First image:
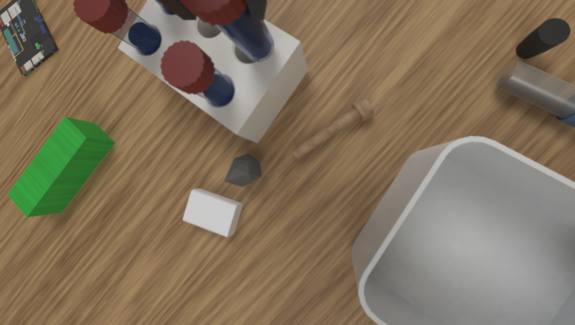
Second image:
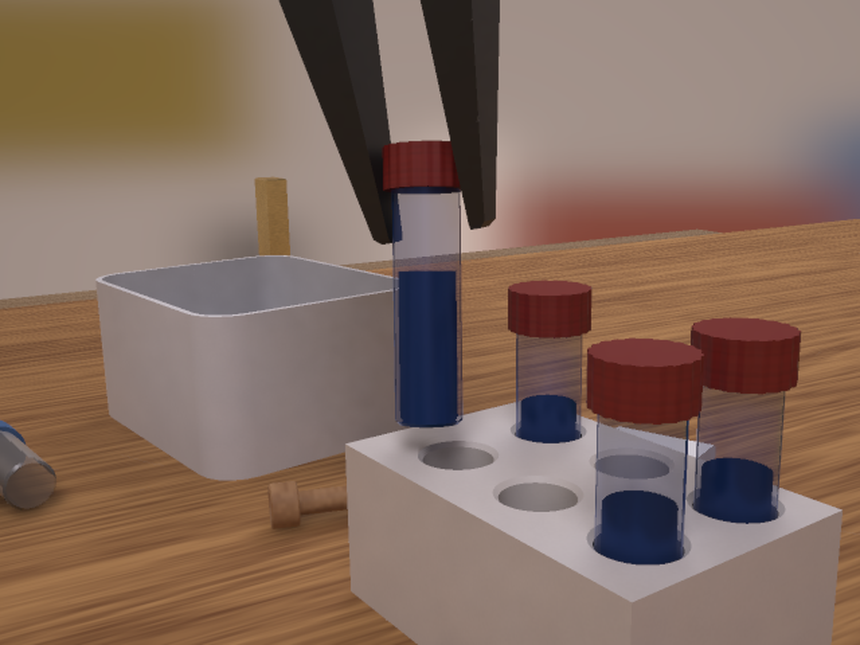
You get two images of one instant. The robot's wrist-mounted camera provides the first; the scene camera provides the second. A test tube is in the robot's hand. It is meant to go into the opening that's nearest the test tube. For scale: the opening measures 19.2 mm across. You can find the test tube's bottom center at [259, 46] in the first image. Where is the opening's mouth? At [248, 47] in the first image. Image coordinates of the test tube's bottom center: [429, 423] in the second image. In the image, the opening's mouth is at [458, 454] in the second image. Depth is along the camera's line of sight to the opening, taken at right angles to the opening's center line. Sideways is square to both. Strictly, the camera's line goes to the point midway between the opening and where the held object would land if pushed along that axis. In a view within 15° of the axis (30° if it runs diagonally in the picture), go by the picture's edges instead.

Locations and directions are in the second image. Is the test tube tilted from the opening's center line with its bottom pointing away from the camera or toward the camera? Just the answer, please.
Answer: Toward

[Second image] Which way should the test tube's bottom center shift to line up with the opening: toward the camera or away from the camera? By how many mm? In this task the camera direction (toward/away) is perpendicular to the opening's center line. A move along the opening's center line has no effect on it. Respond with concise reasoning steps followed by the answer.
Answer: The second image: bottom at [429, 423], opening at [458, 454]
The first image: bottom at [259, 46], opening at [248, 47]
Let g be the gap along the axis, d the offset away from the second image's camera, and s the offset to the right in the second image
s ≈ -7.7 mm
In the second image it looks 8.7 mm out along the axis: 0.93 g + 0.36 d + 0.01 s = 8.7
In the first image it looks -2.9 mm out along the axis: 0.52 g - 0.82 d + 0.22 s = -2.9
Solving: g = 7.1 mm, d = 6.0 mm
Final answer: Toward, 6.0 mm
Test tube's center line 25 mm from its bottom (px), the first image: [247, 30]
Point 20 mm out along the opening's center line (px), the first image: [236, 30]
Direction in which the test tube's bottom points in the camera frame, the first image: [0.12, -0.13, 0.98]
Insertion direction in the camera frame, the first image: [0.18, 0.05, 0.98]
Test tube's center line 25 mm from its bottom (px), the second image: [427, 331]
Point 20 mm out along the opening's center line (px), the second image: [457, 383]
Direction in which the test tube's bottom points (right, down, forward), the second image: [0.01, 1.00, 0.04]
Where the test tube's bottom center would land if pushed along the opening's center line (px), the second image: [429, 447]
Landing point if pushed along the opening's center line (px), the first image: [262, 51]
